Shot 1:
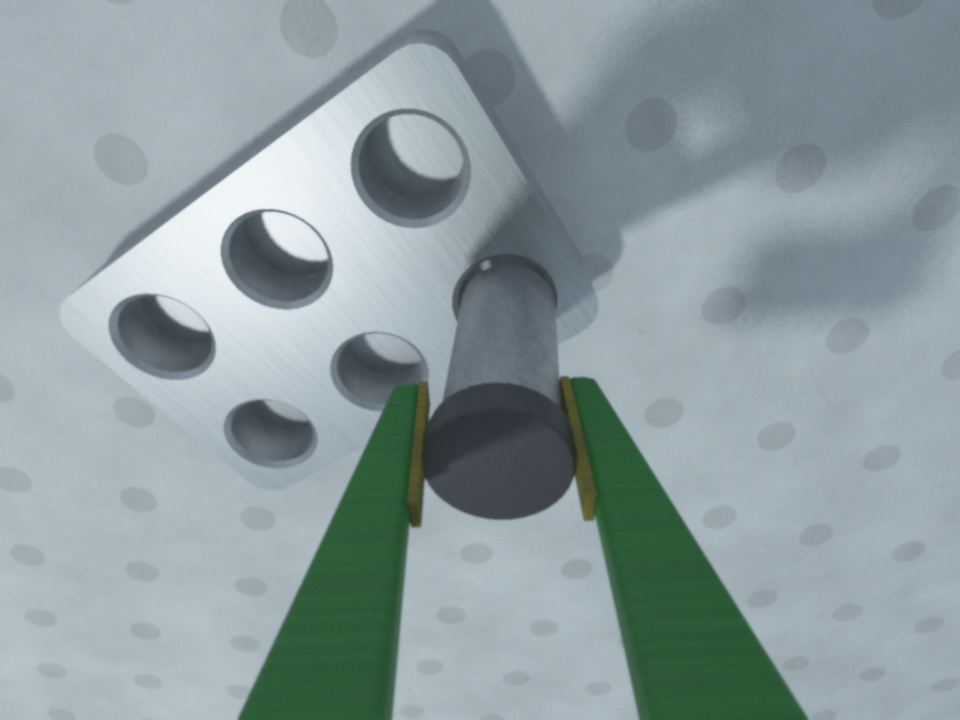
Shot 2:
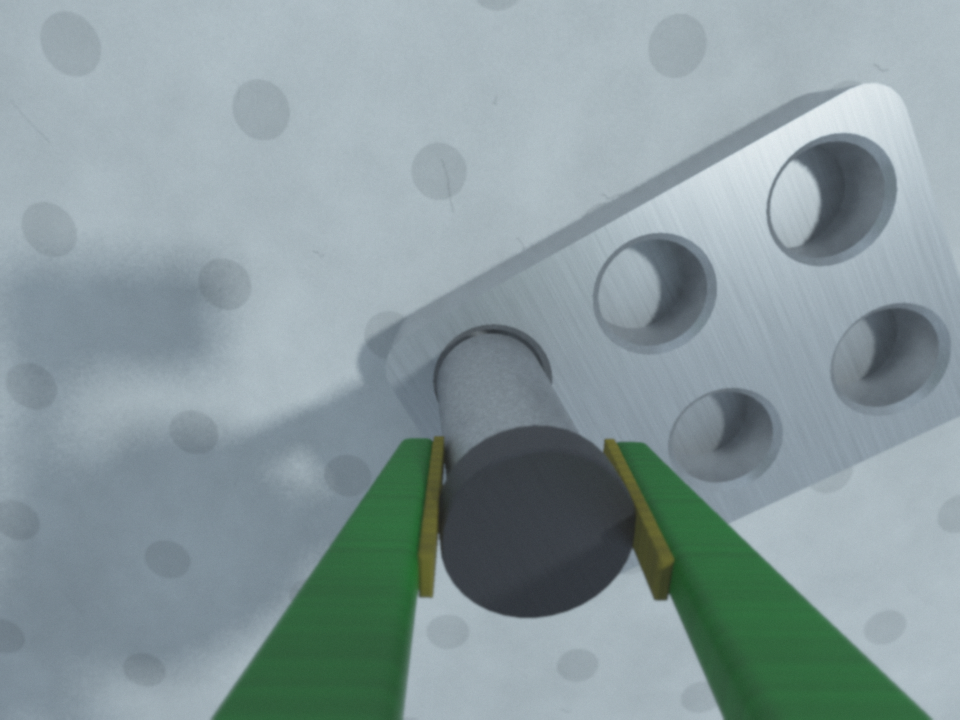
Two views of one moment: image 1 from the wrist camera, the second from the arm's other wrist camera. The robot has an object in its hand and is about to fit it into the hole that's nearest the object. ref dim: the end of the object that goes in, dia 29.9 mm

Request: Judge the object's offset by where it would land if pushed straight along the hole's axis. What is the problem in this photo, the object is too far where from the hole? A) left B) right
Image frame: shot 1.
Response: B
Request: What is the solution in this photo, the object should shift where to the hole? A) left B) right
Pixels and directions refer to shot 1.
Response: A
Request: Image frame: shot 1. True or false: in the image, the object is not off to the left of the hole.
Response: True
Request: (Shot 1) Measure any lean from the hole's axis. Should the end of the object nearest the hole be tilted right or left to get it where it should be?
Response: left
